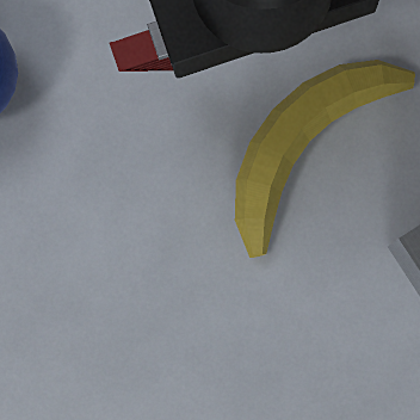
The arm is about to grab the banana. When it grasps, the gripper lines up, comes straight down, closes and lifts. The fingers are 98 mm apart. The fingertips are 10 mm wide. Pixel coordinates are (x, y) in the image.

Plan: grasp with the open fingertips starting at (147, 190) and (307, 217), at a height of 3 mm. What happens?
It's held firmly, and lifts cleanly.
